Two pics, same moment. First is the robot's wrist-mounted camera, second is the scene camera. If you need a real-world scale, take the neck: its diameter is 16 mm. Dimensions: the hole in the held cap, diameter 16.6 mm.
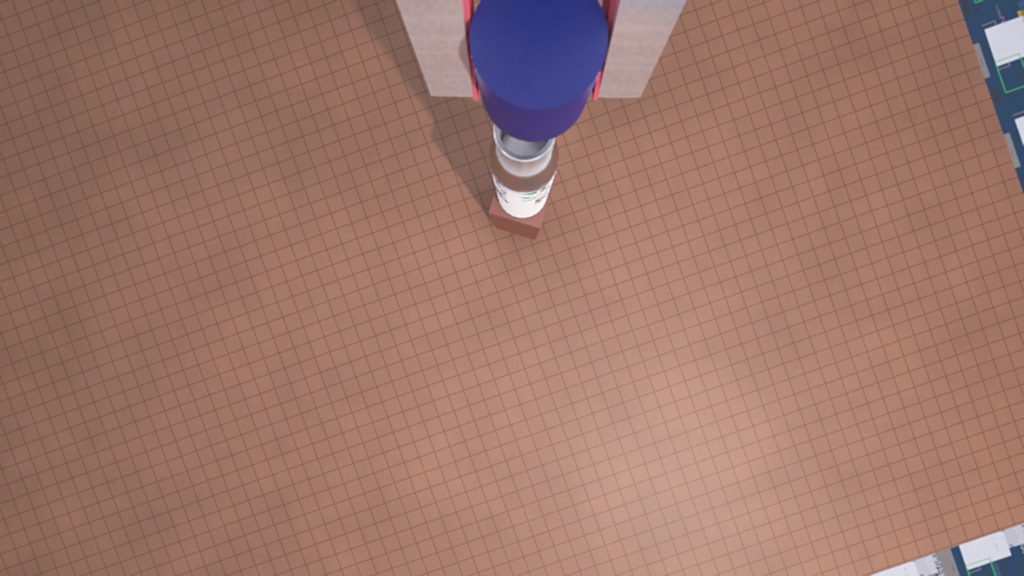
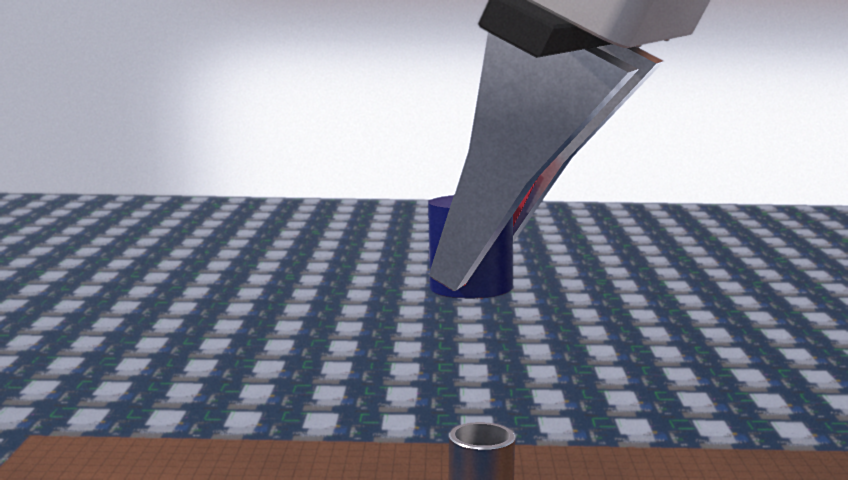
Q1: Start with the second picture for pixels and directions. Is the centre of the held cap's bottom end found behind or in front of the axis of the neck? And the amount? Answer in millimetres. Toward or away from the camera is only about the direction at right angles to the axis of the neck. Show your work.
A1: The second picture: leading end at (471, 288), neck at (482, 434)
The first picture: leading end at (534, 87), neck at (525, 129)
Let g be the gap along the axis, d the offset away from the second picture's camera, and s the offset to the right in the second picture
s ≈ -3.3 mm
In the second picture it looks 33.4 mm out along the axis: 0.92 g + 0.39 d = 33.4
In the first picture it looks 1.4 mm across the axis (right is positive): -0.94 d - 0.34 s = 1.4
Solving: g = 36.4 mm, d = -0.3 mm
=> 0.3 mm in front
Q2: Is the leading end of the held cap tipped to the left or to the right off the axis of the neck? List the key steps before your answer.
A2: Leading end at (471, 288)
10 mm back along its center line: (471, 246)
If it were straight, that would be at (472, 246)
The difference has a component of 1.5 px to the left
At about 4.33 px/mm, that's 1.5 / 4.33 = 0.3 mm
Its tail end leans asin(0.3 / 10) = 2° that way, so its leading end points to the right
=> right
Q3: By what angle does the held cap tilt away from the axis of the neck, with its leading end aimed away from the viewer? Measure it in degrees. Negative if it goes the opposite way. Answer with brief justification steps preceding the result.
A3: Leading end at (471, 288)
10 mm back along its center line: (471, 246)
If it were straight, that would be at (472, 246)
The difference has a component of 0.1 px away from the viewer
At about 0.99 px/mm, that's 0.1 / 0.99 = 0.1 mm
Its tail end leans asin(0.1 / 10) = 1° that way, so its leading end points toward the viewer
=> -1
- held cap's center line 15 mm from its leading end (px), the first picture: (537, 54)
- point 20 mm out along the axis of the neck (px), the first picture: (526, 102)
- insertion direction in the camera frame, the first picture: [0.01, -0.02, 1.00]
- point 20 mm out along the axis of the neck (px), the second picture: (484, 355)
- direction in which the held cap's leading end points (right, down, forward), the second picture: [0.02, 0.98, 0.21]
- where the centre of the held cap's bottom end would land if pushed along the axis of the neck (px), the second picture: (468, 434)
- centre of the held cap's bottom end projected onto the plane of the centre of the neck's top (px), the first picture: (530, 141)
